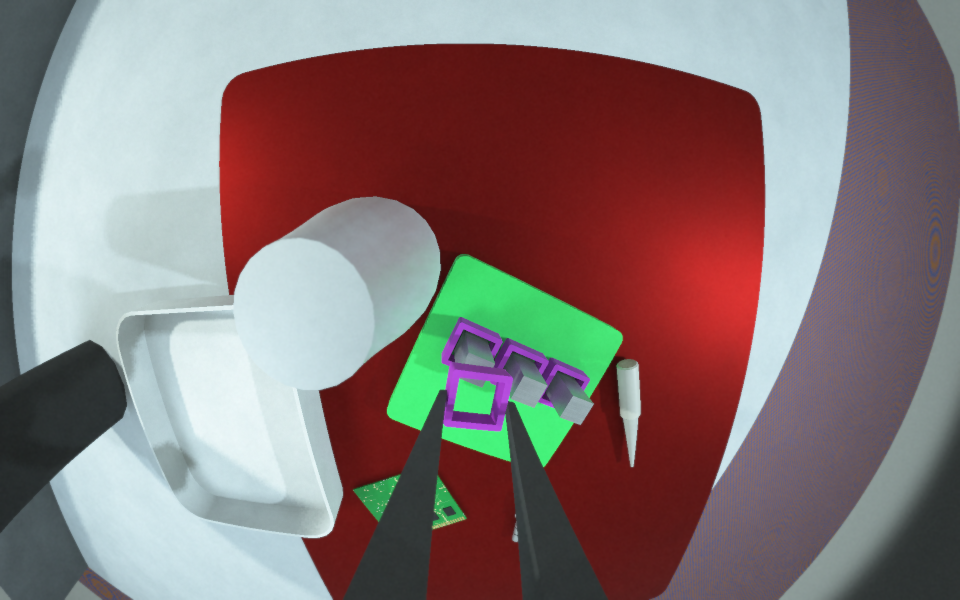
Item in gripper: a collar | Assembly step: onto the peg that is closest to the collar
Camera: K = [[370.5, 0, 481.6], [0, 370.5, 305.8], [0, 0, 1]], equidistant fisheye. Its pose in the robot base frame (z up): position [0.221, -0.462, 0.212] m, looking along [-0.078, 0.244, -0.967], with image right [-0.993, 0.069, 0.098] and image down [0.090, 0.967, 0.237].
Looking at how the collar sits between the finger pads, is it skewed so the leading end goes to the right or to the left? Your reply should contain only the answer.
left
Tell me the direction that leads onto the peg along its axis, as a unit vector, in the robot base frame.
[0.00, 0.00, -1.00]
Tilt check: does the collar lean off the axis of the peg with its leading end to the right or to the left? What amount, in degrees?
7° left
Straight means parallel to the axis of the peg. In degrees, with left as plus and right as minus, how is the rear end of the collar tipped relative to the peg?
-7°
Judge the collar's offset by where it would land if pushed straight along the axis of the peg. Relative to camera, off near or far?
Far
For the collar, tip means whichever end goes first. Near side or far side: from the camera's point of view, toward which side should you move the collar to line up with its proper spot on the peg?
Near side
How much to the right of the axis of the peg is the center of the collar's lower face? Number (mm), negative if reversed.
-2.9
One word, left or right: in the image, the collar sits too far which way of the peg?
left
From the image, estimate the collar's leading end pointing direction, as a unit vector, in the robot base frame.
[0.11, 0.10, -0.99]
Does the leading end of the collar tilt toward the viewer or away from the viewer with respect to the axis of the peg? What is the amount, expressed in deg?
5° away
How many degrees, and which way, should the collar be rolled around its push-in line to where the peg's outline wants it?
14° clockwise.
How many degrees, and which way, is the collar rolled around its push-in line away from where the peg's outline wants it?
14° counterclockwise.
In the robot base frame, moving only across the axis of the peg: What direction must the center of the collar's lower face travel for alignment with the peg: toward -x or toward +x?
-x
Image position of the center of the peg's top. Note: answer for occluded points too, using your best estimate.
[475, 370]
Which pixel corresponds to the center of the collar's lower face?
[473, 392]
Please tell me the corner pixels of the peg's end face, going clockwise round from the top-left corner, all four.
[468, 352], [495, 363], [482, 387], [456, 377]
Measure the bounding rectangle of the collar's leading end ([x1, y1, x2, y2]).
[440, 361, 506, 420]
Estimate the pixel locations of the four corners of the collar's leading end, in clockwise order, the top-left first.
[450, 361], [506, 369], [494, 420], [440, 415]
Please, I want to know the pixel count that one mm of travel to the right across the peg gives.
2.1
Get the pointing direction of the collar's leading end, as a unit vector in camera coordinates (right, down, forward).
[-0.20, -0.12, 0.97]
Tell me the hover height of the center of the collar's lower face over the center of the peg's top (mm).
14.3
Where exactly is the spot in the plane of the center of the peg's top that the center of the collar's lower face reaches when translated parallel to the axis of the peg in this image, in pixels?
[471, 379]
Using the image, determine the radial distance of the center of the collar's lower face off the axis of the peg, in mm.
5.0
